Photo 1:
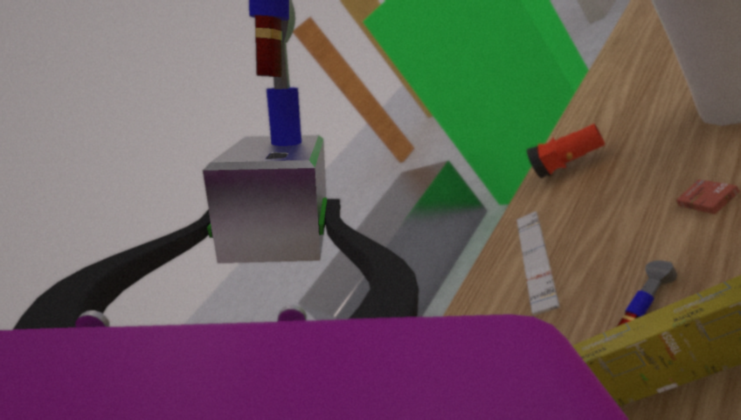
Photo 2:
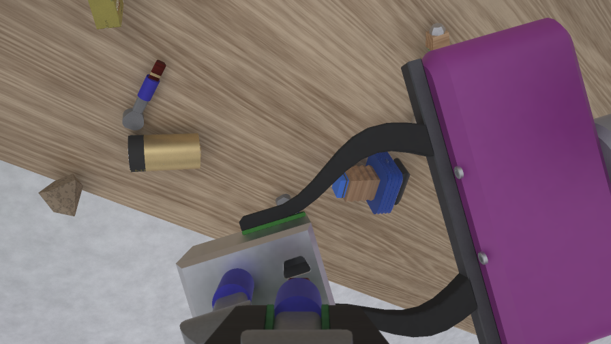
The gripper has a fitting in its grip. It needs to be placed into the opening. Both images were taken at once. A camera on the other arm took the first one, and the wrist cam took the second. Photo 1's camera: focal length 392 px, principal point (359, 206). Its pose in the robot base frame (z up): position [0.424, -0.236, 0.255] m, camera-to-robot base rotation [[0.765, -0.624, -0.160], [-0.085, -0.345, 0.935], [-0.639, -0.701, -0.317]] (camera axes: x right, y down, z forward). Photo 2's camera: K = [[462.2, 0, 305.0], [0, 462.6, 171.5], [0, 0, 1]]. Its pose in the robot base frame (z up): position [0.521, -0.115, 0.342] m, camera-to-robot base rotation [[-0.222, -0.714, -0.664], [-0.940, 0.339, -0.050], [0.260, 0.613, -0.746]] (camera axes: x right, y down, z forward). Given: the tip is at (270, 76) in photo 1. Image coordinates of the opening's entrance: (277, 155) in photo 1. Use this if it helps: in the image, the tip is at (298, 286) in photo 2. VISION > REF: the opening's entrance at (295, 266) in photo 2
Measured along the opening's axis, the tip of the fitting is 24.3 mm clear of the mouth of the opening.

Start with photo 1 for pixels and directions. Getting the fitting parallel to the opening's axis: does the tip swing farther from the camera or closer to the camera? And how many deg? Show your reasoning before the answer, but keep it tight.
If it were straight, the fitting would be seen about 88° from end-on
It's seen about 89° from end-on
Its back end leans 89 - 88 = 1° farther from the camera, so its tip points closer to the camera
Final answer: farther, 1°
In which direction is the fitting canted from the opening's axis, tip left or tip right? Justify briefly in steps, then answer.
Tip at (270, 76)
20 mm back along its center line: (269, 3)
If it were straight, that would be at (263, 3)
The difference has a component of 5.5 px right
At about 3.56 px/mm, that's 5.5 / 3.56 = 1.5 mm
Its back end leans asin(1.5 / 20) = 4° that way, so its tip points left
Final answer: left
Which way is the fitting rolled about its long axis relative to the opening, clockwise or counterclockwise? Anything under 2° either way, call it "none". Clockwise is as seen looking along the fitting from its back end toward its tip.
clockwise
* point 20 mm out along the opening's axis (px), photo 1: (271, 91)
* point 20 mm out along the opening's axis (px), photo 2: (298, 282)
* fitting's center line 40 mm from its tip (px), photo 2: (297, 328)
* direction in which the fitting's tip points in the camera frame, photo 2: [-0.01, 0.03, 1.00]
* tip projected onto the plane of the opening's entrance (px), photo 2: (295, 267)
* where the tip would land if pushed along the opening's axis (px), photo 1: (277, 155)
